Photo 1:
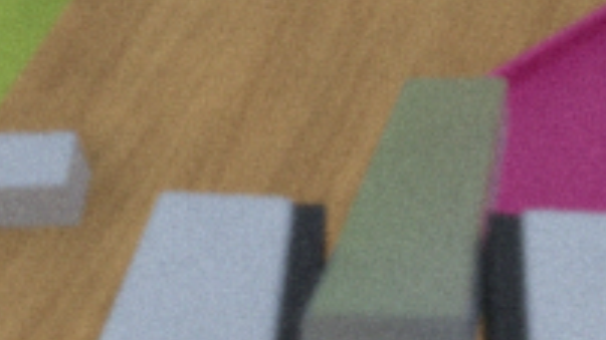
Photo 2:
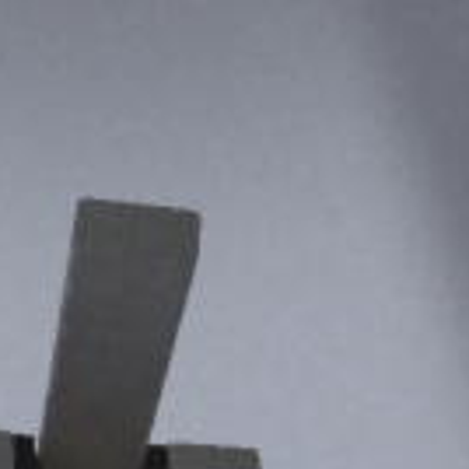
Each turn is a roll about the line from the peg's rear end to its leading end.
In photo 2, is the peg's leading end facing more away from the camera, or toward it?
toward
